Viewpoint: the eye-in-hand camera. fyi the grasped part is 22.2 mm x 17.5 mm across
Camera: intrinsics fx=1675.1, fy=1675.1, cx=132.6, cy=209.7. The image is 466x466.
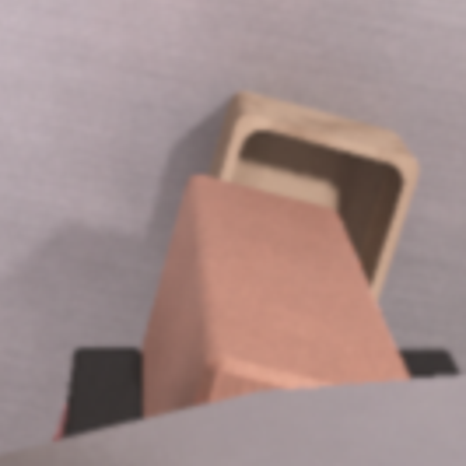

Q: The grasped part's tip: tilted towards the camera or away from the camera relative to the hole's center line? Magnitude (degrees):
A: 0.0 deg

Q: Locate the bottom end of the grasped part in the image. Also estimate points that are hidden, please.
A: [238, 281]

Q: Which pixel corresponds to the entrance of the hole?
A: [298, 243]

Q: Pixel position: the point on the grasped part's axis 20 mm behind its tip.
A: [249, 338]

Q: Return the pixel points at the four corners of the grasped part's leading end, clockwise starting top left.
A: [195, 178], [331, 213], [281, 381], [148, 348]

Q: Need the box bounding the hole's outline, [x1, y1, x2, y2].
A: [189, 123, 410, 359]

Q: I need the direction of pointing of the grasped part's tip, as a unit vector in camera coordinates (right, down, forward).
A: [0.01, -0.25, 0.97]

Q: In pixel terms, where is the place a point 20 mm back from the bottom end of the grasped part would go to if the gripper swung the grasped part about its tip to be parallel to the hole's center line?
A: [249, 338]

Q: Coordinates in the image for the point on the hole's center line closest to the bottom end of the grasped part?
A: [309, 277]

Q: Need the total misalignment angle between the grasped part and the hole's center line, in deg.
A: 0.0
